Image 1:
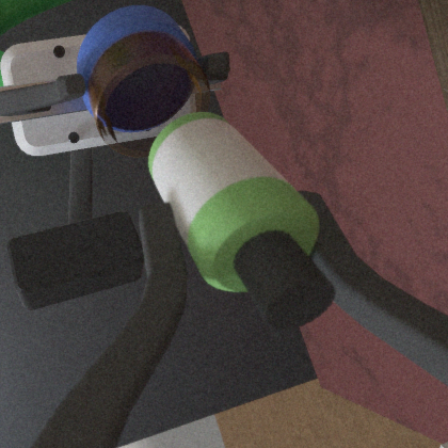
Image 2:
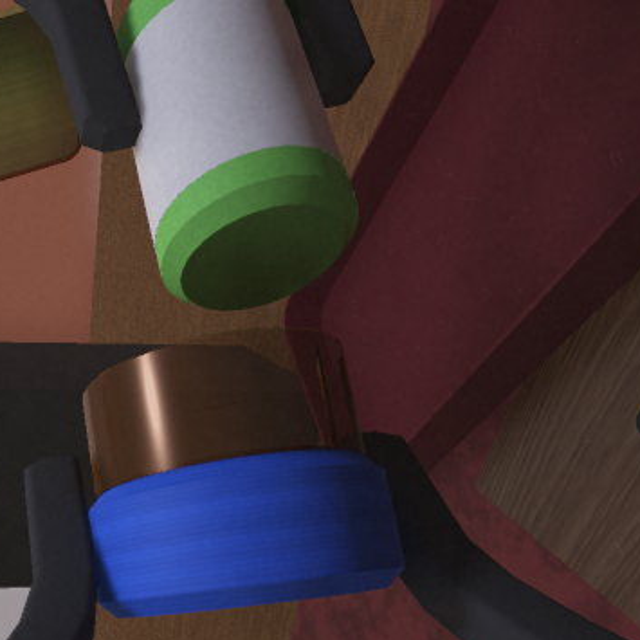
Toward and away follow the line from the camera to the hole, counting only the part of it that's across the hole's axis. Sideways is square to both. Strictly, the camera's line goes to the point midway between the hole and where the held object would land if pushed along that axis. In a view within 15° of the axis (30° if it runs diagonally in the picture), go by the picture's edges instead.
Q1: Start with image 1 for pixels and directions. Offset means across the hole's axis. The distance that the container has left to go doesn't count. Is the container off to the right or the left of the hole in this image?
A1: The right
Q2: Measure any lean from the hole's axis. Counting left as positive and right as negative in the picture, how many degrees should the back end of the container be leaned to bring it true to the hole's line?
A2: 4°
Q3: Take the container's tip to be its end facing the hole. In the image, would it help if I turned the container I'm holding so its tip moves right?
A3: Yes
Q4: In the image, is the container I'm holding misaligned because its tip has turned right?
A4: No
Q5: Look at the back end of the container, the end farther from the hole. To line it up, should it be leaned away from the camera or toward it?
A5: Away
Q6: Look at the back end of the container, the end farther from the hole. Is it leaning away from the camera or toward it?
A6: Toward it
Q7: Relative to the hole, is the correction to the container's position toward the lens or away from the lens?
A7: Toward the lens
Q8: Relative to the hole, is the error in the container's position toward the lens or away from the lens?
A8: Away from the lens
